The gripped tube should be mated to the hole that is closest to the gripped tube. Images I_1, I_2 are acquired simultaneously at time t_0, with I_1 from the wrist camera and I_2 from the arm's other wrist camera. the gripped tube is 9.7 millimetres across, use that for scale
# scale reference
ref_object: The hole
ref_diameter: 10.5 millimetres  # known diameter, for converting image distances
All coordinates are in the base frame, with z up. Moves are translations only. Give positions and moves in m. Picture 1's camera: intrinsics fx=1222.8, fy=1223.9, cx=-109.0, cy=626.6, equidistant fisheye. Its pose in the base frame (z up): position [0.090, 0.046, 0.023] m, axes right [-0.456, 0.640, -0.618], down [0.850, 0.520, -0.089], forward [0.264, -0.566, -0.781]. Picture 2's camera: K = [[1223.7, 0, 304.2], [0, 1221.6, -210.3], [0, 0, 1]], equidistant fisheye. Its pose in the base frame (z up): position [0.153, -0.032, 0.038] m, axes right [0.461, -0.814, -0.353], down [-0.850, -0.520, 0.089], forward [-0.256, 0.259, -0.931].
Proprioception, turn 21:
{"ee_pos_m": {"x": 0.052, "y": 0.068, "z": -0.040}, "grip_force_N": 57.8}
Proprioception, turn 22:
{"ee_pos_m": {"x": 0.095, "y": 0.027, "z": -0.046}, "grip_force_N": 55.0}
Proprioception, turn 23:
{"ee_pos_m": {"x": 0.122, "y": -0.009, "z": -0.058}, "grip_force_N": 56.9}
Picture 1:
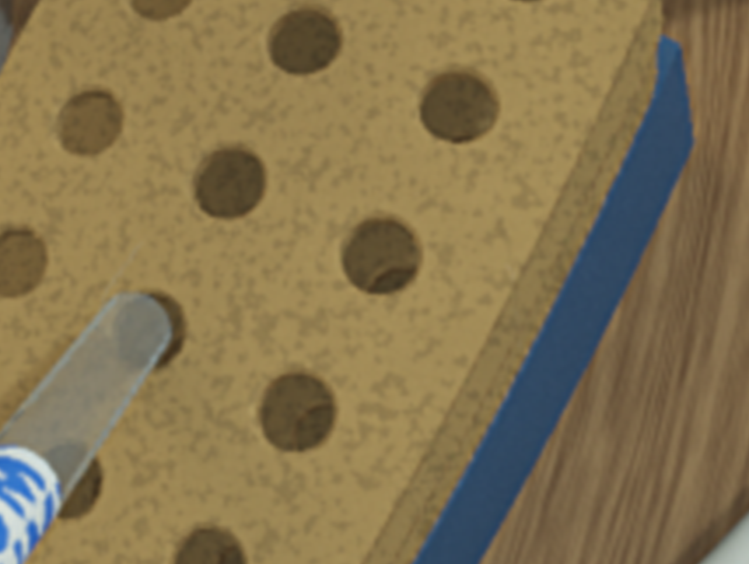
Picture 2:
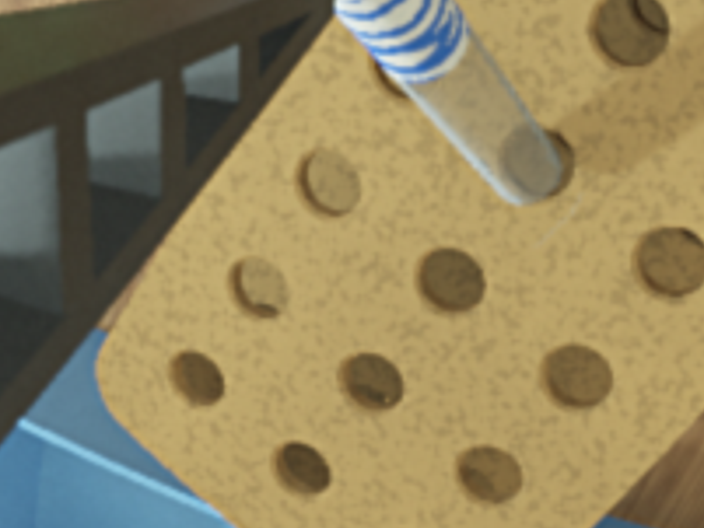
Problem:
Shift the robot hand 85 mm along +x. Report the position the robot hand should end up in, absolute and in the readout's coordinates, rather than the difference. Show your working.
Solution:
Now at {"x": 0.122, "y": -0.009, "z": -0.058}
Move by {"x": 0.085, "y": 0.000, "z": 0.000}
x: 0.122 + 0.085 = 0.207
y: -0.009 + 0.000 = -0.009
z: -0.058 + 0.000 = -0.058
Answer: {"x": 0.207, "y": -0.009, "z": -0.058}
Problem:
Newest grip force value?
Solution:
56.9 N
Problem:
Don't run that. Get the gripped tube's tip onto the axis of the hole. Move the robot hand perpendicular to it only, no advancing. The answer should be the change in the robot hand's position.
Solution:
{"x": 0.000, "y": 0.000, "z": 0.000}
